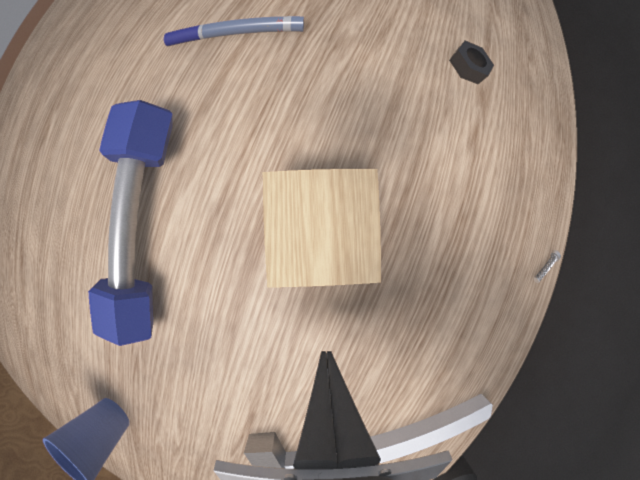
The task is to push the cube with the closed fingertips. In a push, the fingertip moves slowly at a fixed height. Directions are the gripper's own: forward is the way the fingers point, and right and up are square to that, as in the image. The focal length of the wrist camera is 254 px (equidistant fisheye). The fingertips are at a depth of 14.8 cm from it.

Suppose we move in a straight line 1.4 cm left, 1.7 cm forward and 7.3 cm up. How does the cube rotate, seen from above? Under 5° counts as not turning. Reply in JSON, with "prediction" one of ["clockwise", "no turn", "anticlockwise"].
{"prediction": "clockwise"}
